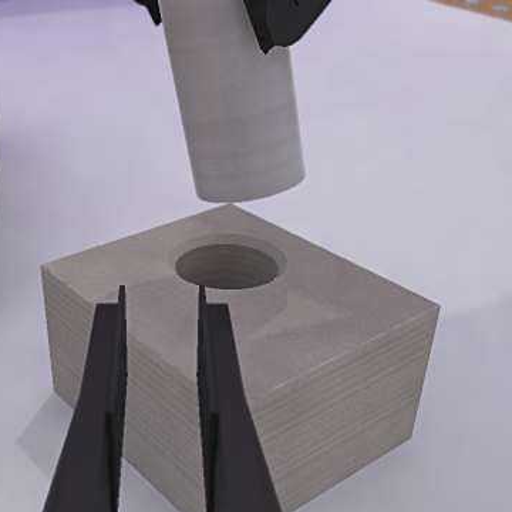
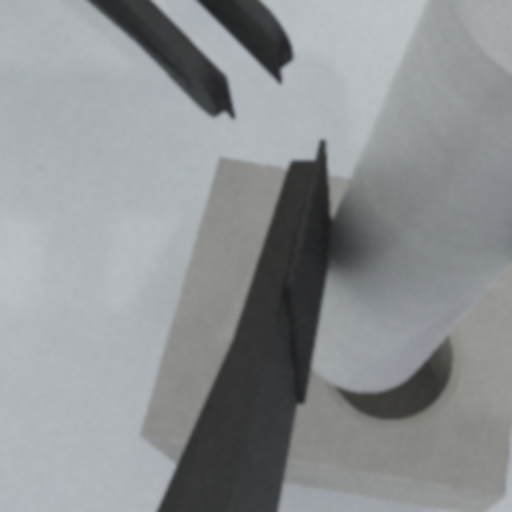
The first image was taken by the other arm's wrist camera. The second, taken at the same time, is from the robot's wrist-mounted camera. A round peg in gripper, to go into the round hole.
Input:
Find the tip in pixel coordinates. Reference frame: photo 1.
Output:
(250,182)
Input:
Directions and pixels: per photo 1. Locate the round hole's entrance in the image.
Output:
(227,259)
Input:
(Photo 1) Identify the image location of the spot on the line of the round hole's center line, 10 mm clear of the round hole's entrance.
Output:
(228,222)
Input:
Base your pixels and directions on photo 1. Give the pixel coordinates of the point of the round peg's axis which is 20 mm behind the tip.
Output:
(235,92)
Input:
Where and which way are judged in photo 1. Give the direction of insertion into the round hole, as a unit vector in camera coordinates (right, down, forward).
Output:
[0.01, 0.83, 0.55]
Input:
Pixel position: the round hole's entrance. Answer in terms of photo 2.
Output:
(391,354)
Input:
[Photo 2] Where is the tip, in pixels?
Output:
(363,324)
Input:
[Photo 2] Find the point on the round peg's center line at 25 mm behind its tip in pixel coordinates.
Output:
(399,268)
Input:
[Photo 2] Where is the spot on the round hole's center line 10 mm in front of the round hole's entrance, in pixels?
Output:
(393,341)
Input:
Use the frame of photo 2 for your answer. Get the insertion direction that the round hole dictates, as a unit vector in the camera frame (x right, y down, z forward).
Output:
[-0.07, 0.41, 0.91]
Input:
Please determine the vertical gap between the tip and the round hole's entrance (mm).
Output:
21
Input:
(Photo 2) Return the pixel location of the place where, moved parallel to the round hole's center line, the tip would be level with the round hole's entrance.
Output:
(363,355)
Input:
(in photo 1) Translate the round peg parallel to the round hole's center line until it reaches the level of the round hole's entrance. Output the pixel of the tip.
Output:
(245,267)
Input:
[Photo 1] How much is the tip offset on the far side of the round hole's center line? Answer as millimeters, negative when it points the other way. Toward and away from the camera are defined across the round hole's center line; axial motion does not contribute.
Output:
-3
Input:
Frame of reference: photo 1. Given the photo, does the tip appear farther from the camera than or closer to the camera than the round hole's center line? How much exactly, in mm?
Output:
3 mm closer
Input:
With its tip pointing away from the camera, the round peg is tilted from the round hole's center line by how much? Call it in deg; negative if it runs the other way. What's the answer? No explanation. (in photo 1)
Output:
-4
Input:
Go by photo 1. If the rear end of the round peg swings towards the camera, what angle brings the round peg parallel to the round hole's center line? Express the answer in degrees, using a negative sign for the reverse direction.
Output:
+4
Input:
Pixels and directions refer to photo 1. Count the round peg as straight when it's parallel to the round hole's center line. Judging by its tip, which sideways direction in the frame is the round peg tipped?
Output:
Right
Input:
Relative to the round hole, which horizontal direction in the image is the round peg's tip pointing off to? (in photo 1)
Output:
Right
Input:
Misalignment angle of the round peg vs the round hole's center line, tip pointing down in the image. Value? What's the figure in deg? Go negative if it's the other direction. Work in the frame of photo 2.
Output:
+4
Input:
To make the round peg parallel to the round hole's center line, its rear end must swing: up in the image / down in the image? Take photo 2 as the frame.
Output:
Down
